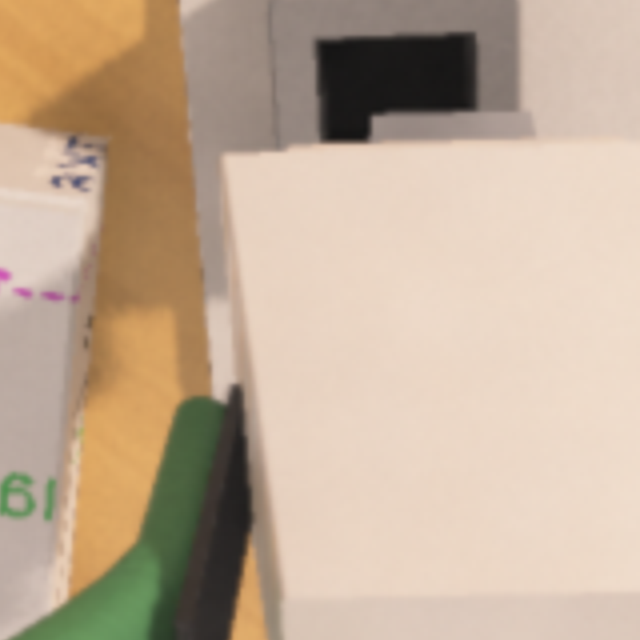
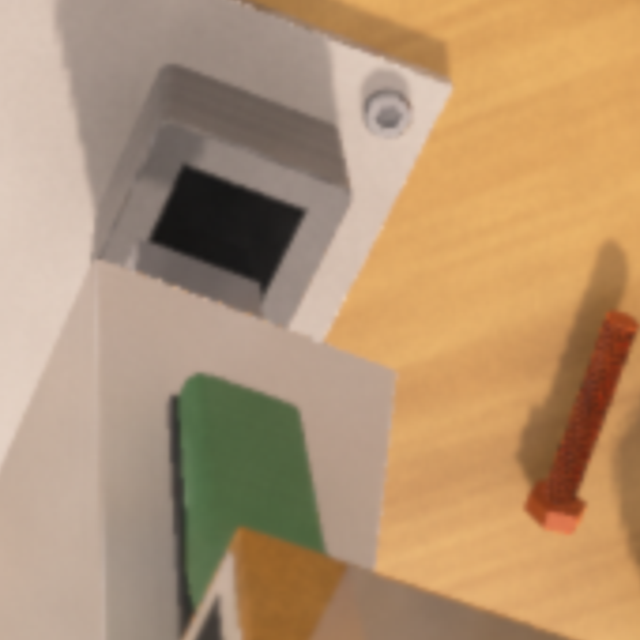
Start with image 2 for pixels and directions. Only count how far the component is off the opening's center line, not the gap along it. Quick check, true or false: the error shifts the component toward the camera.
False
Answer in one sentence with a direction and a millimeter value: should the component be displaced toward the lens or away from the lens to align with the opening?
It should be displaced 2.8 mm toward the lens.
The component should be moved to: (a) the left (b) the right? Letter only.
b
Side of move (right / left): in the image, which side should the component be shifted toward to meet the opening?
Right
